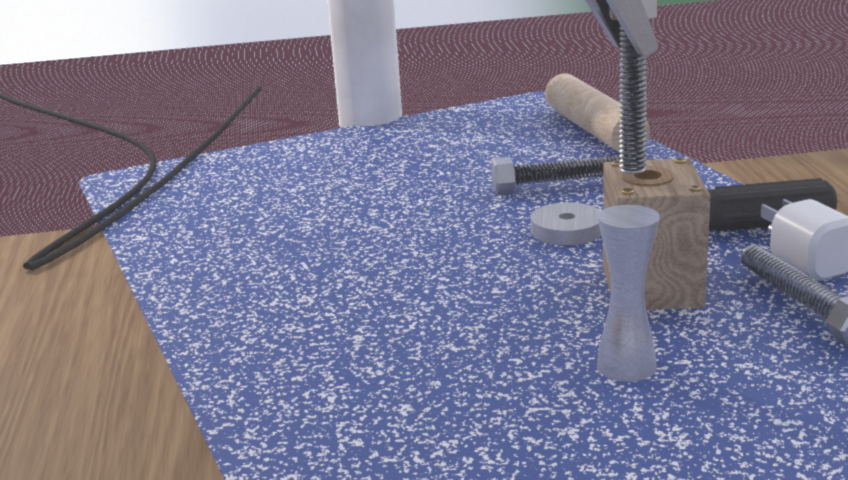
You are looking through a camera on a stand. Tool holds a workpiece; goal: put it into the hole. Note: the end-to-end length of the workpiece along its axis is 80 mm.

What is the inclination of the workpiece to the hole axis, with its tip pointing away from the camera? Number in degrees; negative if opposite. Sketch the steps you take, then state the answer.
If it were straight, the workpiece would be seen about 70° from end-on
It's seen about 72° from end-on
Its back end leans 72 - 70 = 2° farther from the camera, so its tip points closer to the camera
Answer: -2

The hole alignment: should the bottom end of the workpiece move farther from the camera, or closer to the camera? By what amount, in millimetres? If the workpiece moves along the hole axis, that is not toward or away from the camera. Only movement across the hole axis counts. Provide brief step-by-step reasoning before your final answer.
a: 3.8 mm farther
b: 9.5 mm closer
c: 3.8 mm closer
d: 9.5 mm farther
Tip at (633, 169), hole at (647, 174)
Gap along the axis ≈ 3.7 mm
Pushed straight in, it lands at (632, 177)
Its miss has a component of 3.0 px closer to the camera
Scale that way ≈ 0.79 px/mm
Offset = 3.0 / 0.79 = 3.8 mm
Answer: a
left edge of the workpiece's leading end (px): (619, 170)
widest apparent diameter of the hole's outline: 28 px
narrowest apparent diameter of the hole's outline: 10 px
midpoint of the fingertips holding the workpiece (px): (636, 48)
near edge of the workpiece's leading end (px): (632, 174)
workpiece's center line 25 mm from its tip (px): (632, 115)
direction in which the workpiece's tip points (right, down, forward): [0.07, 0.93, 0.37]
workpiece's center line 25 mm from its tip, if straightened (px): (633, 116)
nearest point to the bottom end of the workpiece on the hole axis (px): (647, 167)
